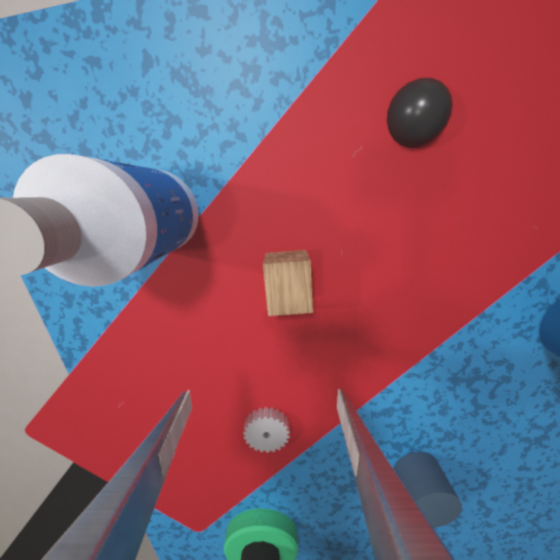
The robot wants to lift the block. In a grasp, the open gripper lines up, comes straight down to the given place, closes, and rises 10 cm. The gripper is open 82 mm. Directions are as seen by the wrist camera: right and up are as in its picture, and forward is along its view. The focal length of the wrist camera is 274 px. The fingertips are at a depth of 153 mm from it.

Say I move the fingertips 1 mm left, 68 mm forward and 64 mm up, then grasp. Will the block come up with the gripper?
Yes

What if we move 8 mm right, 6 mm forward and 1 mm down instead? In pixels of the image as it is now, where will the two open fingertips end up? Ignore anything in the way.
(208, 396) and (349, 395)
